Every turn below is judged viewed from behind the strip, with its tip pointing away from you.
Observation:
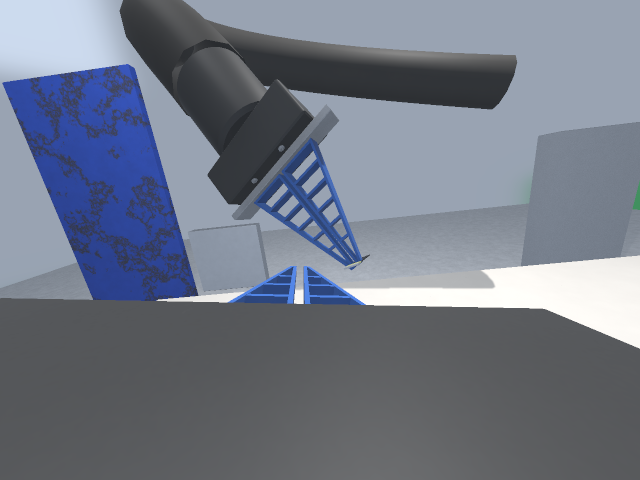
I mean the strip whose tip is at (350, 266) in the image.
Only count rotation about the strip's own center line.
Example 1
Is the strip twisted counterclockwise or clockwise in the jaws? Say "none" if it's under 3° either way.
counterclockwise

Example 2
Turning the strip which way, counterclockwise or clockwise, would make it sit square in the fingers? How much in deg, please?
clockwise, 17°
